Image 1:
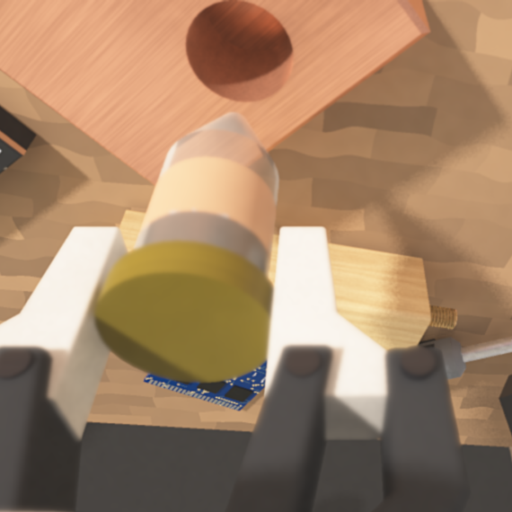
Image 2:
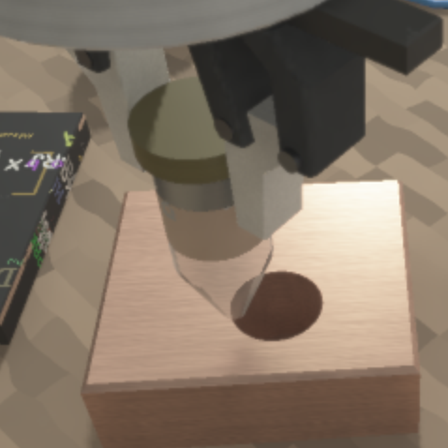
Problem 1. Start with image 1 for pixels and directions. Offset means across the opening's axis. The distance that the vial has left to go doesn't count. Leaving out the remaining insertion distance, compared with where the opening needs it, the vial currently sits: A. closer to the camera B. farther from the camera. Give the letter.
B
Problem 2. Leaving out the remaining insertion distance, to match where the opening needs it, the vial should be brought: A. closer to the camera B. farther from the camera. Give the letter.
A
